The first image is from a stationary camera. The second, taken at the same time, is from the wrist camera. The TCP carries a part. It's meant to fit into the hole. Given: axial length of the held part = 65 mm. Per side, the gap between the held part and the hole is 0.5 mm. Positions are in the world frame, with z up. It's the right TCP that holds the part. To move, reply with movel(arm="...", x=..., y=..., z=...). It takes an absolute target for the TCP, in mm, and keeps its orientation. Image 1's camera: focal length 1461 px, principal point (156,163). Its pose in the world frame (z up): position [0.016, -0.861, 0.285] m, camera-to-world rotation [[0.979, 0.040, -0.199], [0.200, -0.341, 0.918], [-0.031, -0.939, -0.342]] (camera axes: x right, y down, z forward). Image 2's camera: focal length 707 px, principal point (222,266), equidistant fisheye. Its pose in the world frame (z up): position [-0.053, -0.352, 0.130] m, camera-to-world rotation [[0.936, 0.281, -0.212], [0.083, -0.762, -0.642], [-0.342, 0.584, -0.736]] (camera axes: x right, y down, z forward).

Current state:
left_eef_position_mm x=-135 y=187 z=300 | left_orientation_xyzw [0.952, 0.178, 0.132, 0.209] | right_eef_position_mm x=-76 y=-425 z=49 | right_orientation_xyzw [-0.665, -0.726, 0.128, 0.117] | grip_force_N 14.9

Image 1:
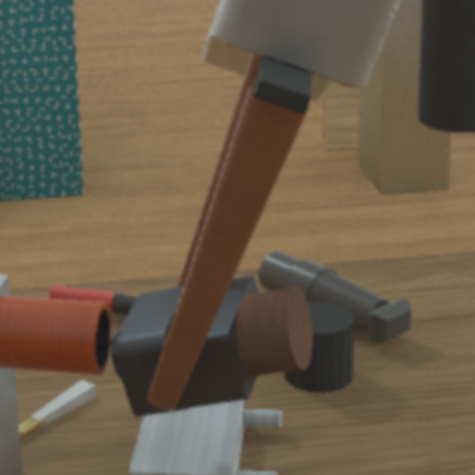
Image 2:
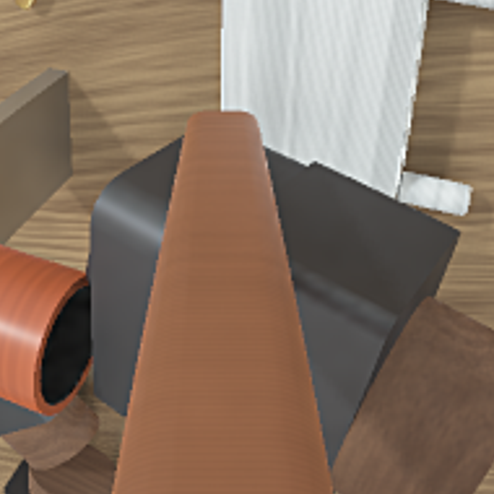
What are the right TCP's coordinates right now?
x=-76 y=-425 z=49
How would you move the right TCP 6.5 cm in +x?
movel(arm="right", x=-11, y=-425, z=49)
